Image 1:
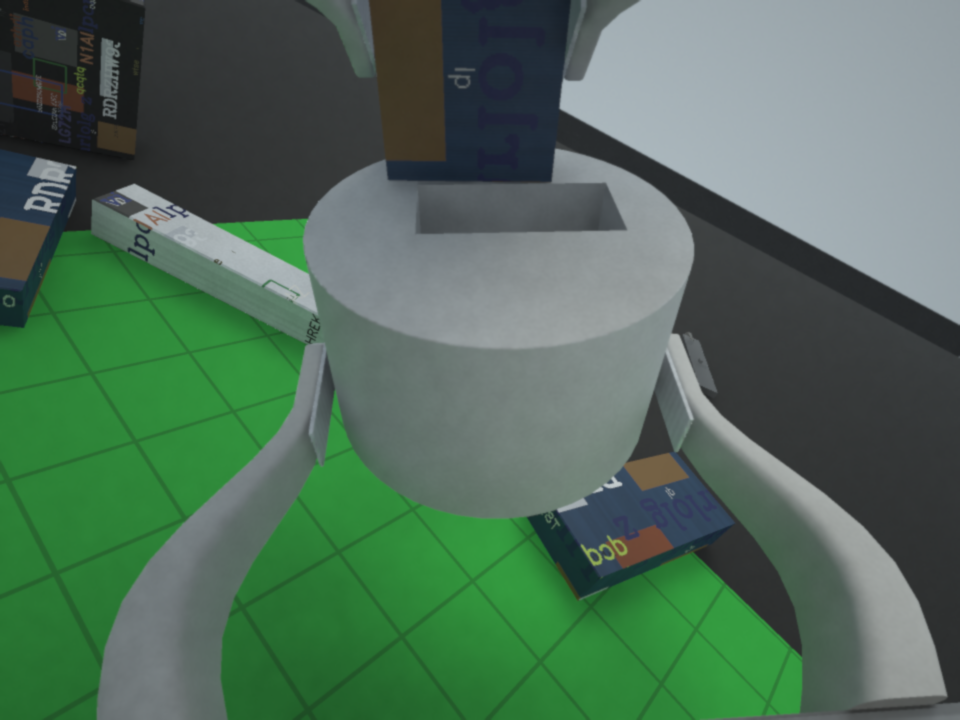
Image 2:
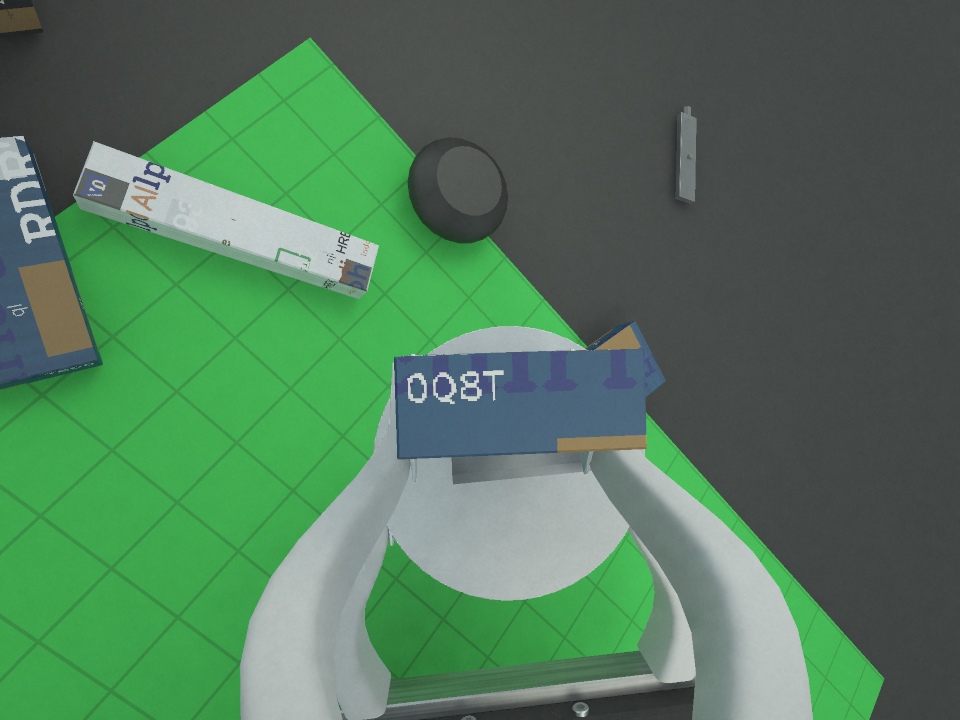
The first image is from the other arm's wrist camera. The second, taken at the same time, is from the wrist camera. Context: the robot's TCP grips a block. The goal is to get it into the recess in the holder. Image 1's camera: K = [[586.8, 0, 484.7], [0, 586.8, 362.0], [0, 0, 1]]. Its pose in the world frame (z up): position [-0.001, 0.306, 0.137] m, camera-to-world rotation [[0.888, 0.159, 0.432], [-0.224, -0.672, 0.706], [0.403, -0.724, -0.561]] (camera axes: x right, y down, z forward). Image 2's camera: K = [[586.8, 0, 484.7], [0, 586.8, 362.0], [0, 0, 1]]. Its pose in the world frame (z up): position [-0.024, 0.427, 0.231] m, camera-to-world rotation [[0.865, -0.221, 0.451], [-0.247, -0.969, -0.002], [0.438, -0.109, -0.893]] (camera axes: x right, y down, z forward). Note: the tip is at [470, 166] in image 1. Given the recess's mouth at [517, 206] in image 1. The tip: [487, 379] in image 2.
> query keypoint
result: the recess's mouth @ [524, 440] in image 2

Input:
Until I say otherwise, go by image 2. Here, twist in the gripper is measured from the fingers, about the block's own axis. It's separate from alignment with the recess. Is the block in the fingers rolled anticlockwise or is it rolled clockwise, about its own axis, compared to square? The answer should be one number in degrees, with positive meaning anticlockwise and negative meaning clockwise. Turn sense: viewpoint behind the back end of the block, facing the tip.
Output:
0
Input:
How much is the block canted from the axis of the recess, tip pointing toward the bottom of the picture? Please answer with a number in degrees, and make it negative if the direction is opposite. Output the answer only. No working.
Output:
-2
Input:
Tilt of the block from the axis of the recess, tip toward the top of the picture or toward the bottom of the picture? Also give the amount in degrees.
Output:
2° up
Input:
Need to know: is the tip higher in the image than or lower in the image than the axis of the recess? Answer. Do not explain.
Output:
Higher
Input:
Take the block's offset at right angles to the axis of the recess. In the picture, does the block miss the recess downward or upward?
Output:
It misses upward in the picture.
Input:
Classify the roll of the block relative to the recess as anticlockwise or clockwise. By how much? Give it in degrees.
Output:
3° clockwise
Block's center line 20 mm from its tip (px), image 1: [470, 66]
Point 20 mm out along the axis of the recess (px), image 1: [523, 99]
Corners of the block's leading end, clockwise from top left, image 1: [394, 151], [546, 153], [551, 183], [387, 181]
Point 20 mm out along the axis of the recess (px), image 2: [535, 451]
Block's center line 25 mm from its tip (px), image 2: [494, 384]
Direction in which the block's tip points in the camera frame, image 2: [-0.06, -0.02, 1.00]
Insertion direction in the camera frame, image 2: [-0.06, 0.01, 1.00]
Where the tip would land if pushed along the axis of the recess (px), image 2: [486, 379]
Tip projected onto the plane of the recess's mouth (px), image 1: [470, 168]
